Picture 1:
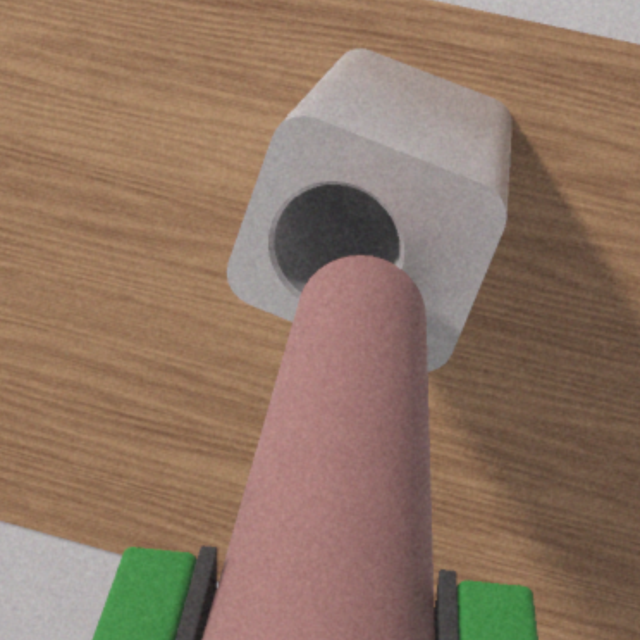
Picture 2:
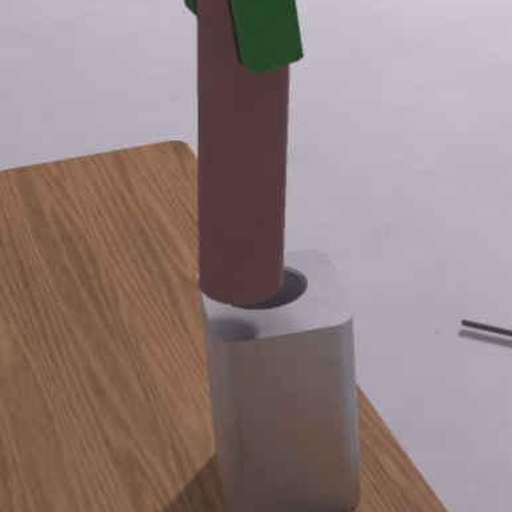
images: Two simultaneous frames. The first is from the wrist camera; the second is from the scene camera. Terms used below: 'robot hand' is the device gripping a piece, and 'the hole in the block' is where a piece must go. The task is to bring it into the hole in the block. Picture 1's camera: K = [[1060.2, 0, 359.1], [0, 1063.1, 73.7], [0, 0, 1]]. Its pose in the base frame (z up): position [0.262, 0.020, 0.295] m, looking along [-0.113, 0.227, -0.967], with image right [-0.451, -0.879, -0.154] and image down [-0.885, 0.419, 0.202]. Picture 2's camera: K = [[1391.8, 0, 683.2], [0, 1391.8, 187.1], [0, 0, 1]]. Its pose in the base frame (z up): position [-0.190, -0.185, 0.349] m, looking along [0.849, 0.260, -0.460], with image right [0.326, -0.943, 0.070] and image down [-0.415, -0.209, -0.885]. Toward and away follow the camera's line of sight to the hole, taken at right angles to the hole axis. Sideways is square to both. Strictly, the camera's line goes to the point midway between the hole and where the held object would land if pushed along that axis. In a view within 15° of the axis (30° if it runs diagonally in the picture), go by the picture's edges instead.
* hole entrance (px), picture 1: (335, 247)
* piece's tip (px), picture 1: (361, 317)
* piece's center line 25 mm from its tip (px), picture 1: (355, 364)
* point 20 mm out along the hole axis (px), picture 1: (320, 280)
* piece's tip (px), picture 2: (241, 281)
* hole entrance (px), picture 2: (263, 286)
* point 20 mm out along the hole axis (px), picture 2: (259, 241)
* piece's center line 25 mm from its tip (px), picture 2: (241, 225)
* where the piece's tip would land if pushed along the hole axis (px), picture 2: (243, 306)
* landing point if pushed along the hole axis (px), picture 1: (368, 298)

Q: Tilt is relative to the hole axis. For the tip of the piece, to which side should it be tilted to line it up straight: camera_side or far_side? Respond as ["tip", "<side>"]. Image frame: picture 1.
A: ["tip", "camera_side"]

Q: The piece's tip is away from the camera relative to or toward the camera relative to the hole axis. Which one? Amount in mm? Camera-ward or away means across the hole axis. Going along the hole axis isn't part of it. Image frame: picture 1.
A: away, 8.8 mm

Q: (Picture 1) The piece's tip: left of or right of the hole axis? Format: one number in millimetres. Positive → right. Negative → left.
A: 12.0

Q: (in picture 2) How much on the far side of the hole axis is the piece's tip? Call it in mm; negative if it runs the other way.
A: -12.7

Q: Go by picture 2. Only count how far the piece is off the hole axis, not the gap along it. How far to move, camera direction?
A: 12.7 mm away from the camera.
